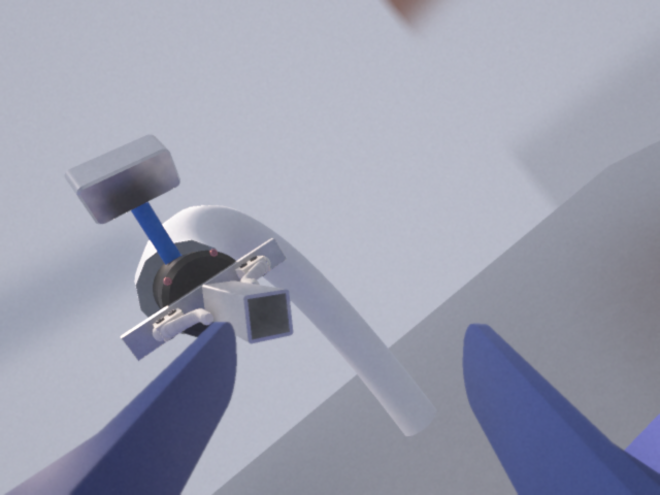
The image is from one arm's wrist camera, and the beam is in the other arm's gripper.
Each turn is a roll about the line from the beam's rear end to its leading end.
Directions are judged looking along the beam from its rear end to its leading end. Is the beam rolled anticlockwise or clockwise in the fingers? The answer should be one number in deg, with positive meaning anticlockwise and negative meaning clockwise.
26.3

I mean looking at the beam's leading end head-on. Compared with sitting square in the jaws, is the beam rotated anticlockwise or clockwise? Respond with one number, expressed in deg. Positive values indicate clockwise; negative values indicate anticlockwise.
26.3

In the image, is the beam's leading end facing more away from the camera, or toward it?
Toward

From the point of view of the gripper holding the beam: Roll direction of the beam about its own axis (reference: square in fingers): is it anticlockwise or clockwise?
Anticlockwise
